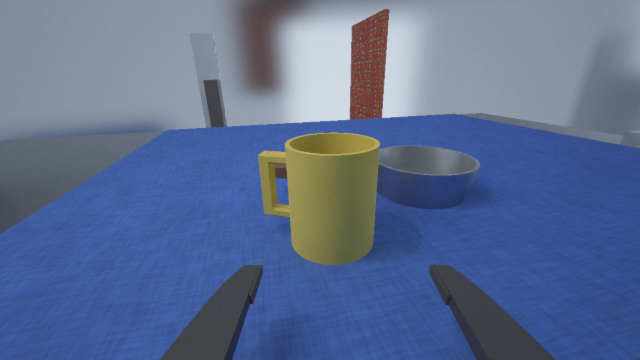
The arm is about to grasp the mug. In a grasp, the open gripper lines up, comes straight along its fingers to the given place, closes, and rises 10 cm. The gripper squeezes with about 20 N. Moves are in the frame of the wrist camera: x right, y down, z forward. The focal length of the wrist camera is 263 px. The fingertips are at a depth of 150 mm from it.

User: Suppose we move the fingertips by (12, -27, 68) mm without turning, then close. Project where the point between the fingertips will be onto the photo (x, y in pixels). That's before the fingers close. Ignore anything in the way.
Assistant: (351, 208)

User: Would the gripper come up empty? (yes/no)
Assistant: yes
